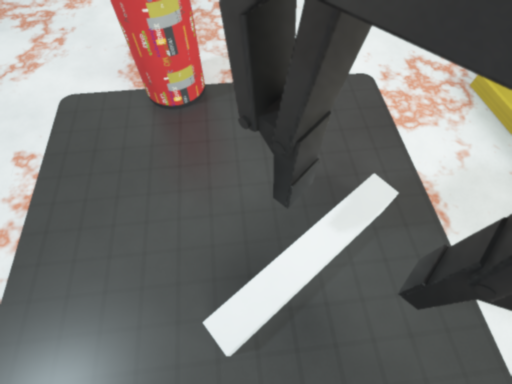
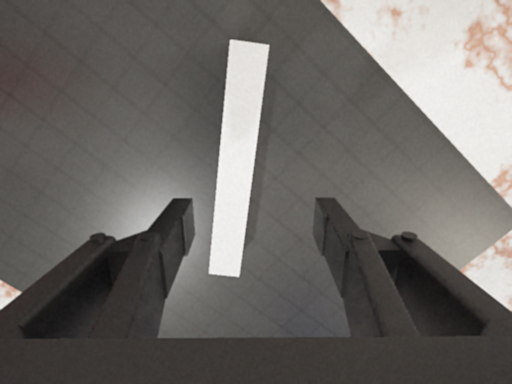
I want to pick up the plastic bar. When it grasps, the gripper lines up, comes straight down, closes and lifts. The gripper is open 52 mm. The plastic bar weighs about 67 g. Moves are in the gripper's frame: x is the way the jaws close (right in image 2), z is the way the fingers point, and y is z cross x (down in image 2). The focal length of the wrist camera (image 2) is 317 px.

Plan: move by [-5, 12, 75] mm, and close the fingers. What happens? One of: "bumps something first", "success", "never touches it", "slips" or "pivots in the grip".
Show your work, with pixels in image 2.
Open fingertips: [206, 185] and [284, 185]
Their height above the table: 4 mm
Way in: clear.
The fingers overlap it by 23 mm from their tips.
Width at the pads: 20 mm
Once gripped, the pads press on it head-on.
Weight: about 67 g
Center of mass: [236, 167], 15 mm horizontally from the middle of where it's gripped
The pads can hold that.
Answer: success

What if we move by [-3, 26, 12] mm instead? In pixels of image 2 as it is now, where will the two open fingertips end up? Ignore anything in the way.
[195, 253] and [299, 253]

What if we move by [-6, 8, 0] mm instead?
[181, 232] and [299, 232]
